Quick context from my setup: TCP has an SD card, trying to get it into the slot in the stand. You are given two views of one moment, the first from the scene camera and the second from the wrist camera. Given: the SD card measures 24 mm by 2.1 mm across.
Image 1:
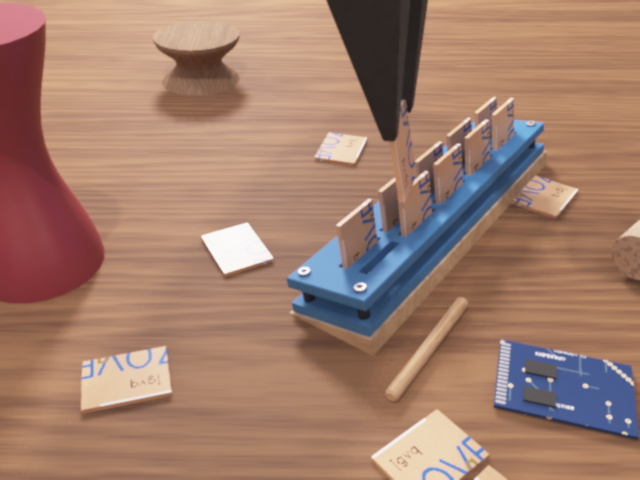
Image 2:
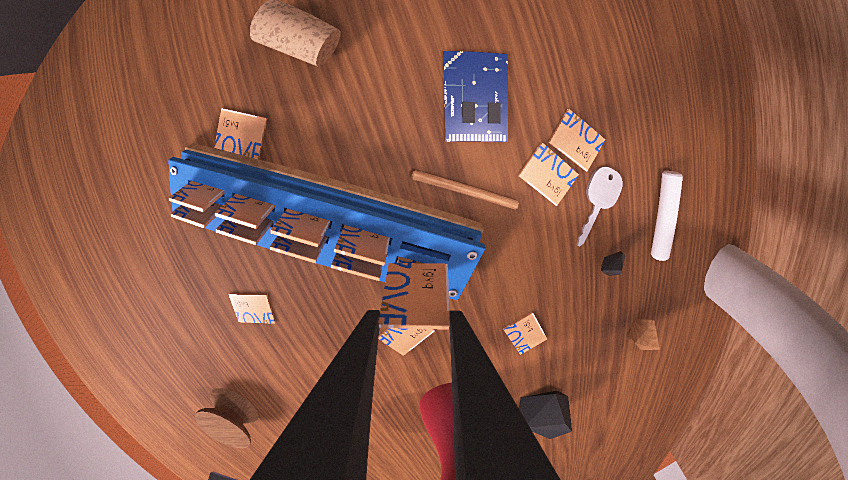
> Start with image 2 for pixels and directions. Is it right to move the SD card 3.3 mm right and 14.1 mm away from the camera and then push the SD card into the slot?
Not yet. Tilt the SD card's back end 4 degrees toward the camera, pivoting on its leading end. Twist it 18 degrees clockwise, as seen from its back end. Then make that move, and guide it straight in.
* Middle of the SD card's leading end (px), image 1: (408, 189)
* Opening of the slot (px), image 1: (379, 256)
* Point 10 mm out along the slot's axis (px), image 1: (376, 236)
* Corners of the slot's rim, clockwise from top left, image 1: (357, 271), (391, 240), (400, 242), (366, 274)
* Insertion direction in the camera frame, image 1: [0.15, 0.85, 0.50]
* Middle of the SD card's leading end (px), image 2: (418, 264)
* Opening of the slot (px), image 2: (425, 251)
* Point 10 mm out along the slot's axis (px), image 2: (425, 263)
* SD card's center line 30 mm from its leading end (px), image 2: (414, 322)
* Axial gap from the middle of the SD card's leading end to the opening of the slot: 30.0 mm
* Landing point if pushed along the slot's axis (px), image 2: (419, 227)
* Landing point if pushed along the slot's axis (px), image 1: (414, 254)
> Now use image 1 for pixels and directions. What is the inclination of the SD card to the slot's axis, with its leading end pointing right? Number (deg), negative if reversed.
3
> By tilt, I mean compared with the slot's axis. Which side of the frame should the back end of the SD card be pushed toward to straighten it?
Right
